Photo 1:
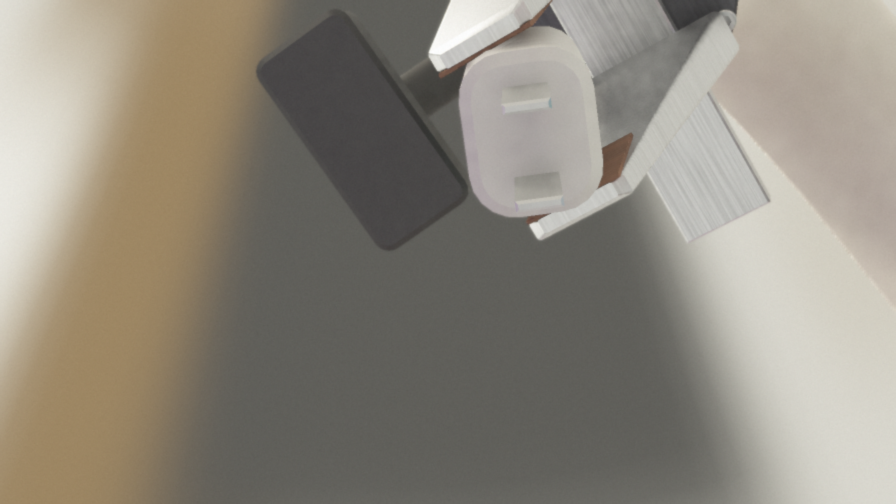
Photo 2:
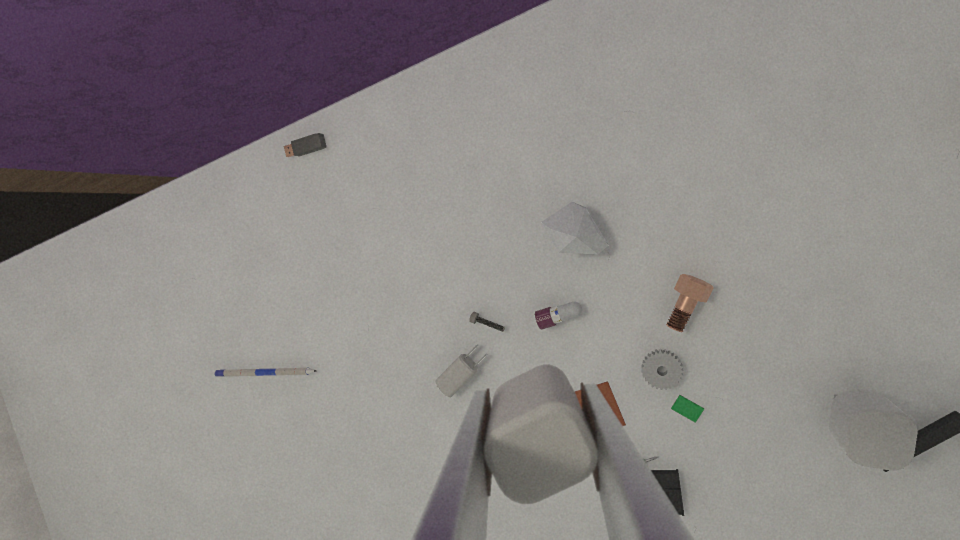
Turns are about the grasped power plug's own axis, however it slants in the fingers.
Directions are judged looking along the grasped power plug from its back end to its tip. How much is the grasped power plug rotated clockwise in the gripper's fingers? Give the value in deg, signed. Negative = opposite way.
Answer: -22.8
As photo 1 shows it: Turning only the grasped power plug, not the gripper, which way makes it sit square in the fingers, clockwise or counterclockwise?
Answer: Counterclockwise
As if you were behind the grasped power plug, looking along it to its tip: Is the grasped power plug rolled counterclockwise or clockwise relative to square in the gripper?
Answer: Counterclockwise
